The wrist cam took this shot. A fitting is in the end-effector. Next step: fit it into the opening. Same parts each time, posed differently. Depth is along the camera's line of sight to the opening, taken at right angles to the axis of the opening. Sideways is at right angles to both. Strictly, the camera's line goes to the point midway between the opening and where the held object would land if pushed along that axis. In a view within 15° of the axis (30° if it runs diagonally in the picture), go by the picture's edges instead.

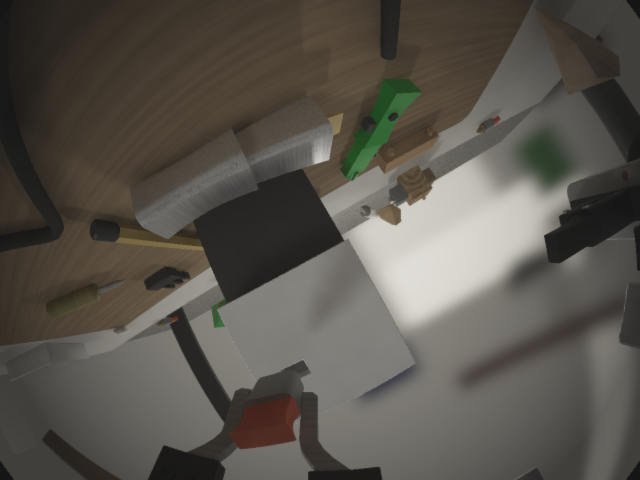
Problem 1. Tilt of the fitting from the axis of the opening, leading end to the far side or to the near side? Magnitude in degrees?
Near side, 3°
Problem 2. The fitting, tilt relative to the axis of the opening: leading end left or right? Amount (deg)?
Left, 2°
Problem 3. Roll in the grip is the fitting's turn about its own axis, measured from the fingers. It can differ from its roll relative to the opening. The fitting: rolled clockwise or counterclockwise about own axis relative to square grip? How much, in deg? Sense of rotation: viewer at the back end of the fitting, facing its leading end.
Counterclockwise, 20°
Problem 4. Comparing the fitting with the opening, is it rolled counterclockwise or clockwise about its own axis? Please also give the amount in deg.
Clockwise, 8°
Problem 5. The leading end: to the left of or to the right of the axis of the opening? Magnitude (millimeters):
Left, 4 mm
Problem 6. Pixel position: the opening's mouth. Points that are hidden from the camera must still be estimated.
[295, 371]
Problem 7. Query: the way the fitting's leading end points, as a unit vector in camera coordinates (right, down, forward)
[0.00, 0.13, 0.99]
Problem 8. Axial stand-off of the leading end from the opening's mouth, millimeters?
14 mm

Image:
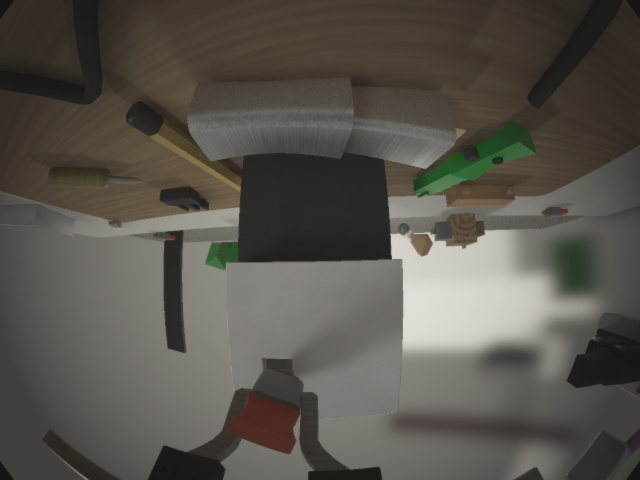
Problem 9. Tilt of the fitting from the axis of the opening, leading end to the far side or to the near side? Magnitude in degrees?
0°
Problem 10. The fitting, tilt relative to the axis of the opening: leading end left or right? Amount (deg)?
0°
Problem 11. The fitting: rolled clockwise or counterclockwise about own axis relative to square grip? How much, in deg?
Clockwise, 20°
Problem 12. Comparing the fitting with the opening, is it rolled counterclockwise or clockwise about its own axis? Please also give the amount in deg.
Clockwise, 20°
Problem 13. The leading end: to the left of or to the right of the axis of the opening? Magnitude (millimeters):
Right, 4 mm
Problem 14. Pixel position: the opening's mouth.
[277, 367]
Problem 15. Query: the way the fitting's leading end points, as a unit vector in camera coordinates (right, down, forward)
[0.00, 0.13, 0.99]
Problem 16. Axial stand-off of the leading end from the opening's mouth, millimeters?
0 mm

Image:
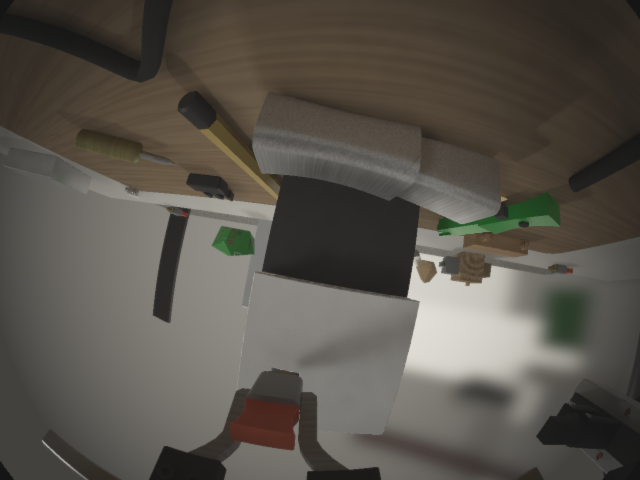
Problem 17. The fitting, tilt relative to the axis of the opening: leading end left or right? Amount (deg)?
Right, 1°
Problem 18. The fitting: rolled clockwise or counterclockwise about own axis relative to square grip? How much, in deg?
Clockwise, 6°
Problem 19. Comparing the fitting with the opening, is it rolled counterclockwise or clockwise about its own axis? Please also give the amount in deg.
Counterclockwise, 6°
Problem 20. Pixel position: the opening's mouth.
[284, 377]
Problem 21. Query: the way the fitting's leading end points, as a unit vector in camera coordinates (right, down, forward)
[0.00, 0.13, 0.99]
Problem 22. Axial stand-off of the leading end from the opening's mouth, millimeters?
5 mm

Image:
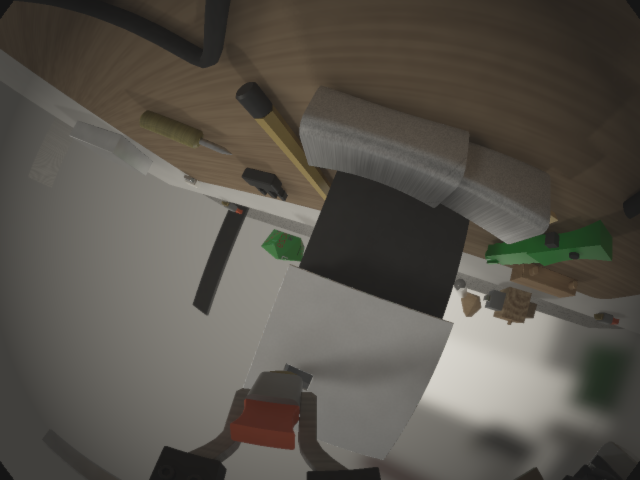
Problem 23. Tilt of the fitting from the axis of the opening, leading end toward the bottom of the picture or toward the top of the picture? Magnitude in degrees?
Up, 5°
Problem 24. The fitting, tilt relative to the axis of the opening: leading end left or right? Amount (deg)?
Left, 10°
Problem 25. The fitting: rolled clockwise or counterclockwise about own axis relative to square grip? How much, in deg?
Clockwise, 5°
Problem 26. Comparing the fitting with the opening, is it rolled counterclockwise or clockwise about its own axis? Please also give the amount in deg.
Counterclockwise, 17°
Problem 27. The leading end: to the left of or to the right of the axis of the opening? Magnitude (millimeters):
Left, 4 mm
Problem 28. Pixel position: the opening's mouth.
[296, 377]
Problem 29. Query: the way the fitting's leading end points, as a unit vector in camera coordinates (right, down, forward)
[0.00, 0.13, 0.99]
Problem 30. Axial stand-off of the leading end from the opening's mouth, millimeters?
2 mm

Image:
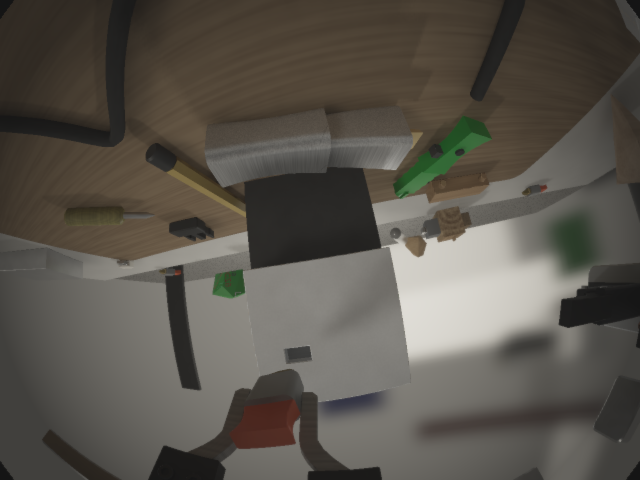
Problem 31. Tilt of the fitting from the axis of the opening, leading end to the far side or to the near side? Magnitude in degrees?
Near side, 6°
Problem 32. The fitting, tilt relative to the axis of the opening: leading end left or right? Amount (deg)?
Left, 3°
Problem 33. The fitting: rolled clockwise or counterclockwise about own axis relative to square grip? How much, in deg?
Counterclockwise, 16°
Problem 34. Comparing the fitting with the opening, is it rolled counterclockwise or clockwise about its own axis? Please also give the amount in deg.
Counterclockwise, 7°
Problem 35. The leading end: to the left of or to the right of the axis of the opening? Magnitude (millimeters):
Left, 2 mm
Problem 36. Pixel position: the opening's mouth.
[298, 354]
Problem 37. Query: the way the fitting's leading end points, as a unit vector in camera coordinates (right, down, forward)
[0.01, 0.10, 1.00]
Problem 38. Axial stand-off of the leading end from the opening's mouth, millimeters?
15 mm

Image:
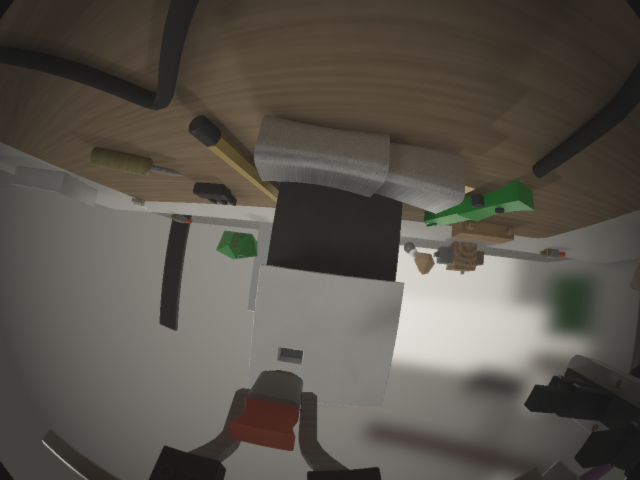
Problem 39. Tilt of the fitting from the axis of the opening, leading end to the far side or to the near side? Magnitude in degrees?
0°
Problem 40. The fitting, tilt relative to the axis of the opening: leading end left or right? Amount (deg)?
0°
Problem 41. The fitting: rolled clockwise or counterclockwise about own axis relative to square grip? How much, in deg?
Clockwise, 9°
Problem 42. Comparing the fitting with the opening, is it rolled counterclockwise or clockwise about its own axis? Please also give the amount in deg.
0°
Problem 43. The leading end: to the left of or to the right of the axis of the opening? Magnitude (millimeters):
0 mm
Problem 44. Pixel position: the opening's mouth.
[290, 355]
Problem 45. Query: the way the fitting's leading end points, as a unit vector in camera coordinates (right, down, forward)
[0.00, 0.13, 0.99]
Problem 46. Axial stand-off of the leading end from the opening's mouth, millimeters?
22 mm

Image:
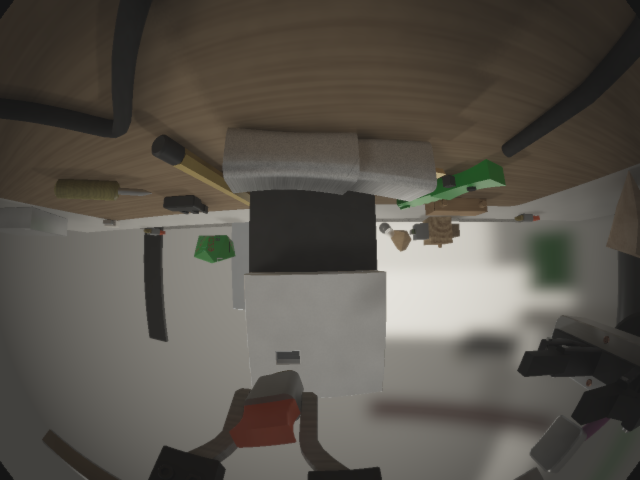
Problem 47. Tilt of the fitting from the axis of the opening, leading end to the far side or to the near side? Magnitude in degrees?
Far side, 2°
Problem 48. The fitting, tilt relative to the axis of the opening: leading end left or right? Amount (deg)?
Right, 5°
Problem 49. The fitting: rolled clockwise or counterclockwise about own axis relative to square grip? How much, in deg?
Counterclockwise, 15°
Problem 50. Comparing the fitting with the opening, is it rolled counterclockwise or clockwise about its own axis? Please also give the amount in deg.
Counterclockwise, 15°
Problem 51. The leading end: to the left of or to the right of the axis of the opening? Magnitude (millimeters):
Left, 1 mm
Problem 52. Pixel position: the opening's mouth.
[288, 357]
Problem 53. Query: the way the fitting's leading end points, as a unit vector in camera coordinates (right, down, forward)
[0.00, 0.13, 0.99]
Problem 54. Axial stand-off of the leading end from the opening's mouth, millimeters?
24 mm

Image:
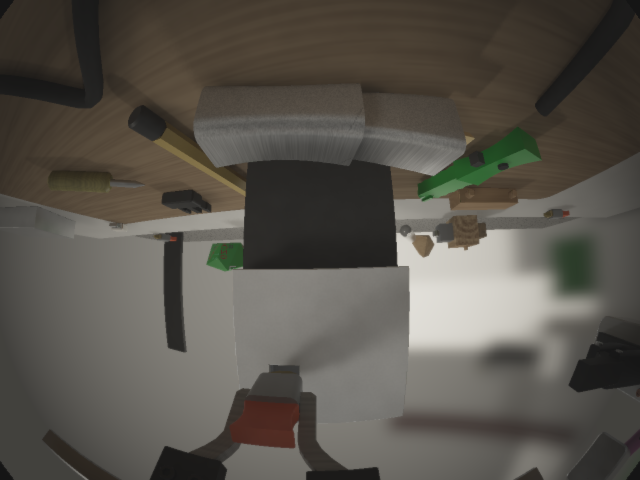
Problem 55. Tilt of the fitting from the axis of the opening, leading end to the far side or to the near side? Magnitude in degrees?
0°
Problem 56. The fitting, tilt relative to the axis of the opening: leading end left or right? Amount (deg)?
0°
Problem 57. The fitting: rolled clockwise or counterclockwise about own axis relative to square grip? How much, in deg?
0°
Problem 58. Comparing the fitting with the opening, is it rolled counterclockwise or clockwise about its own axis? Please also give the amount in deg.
0°
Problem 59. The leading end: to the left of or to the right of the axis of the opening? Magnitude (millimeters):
0 mm
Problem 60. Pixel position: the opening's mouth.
[284, 373]
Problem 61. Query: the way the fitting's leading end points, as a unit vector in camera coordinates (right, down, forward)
[0.00, 0.13, 0.99]
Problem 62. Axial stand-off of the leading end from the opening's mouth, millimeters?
0 mm
